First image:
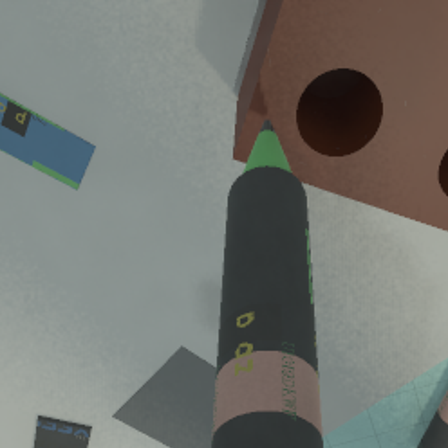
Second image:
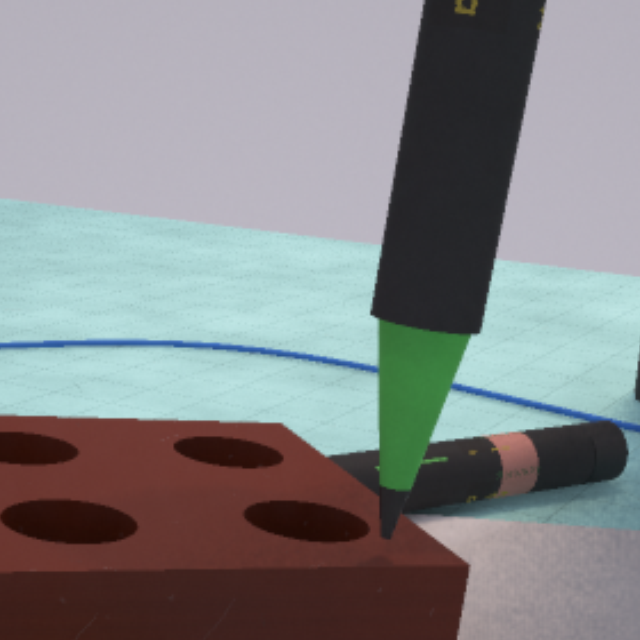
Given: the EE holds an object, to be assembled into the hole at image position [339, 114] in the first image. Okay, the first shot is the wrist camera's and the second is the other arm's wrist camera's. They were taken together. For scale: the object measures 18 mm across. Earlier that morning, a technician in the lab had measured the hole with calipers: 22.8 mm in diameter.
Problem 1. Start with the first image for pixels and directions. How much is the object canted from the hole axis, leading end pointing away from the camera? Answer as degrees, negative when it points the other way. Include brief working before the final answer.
Leading end at [267, 122]
50 mm back along its center line: [267, 239]
If it were straight, that would be at [266, 231]
The difference has a component of 8.5 px away from the camera
At about 4.13 px/mm, that's 8.5 / 4.13 = 2.1 mm
Its back end leans asin(2.1 / 50) = 2° that way, so its leading end points towards the camera
So: -2
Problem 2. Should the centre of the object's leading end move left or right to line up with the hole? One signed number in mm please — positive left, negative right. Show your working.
Leading end at [267, 122], hole at [339, 114]
Gap along the axis ≈ 3.2 mm
Pushed straight in, it lands at [267, 117]
Its miss has a component of 72.1 px left
Scale that way ≈ 3.81 px/mm
Offset = 72.1 / 3.81 = 18.9 mm
So: -18.9
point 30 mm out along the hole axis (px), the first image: [348, 172]
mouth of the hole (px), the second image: [306, 520]
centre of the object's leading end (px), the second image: [385, 537]
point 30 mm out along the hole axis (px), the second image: [329, 355]
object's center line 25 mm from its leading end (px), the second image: [412, 392]
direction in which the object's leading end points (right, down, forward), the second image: [-0.15, 0.94, 0.30]
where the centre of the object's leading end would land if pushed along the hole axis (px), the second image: [382, 554]
